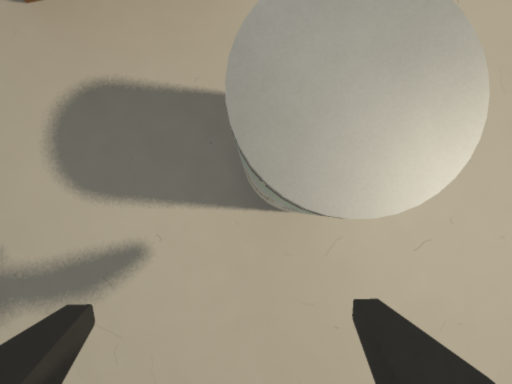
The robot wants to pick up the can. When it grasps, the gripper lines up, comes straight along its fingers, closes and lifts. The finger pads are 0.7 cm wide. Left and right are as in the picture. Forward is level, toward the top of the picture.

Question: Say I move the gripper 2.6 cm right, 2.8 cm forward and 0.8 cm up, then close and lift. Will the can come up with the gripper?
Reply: No
